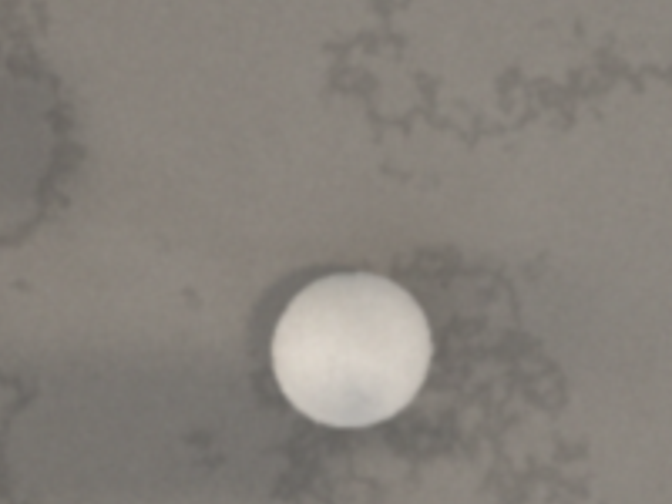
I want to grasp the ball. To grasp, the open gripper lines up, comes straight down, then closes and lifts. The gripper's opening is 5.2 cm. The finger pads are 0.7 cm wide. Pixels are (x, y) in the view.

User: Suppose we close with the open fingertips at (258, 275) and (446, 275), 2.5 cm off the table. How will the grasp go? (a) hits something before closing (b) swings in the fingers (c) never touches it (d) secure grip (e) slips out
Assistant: e
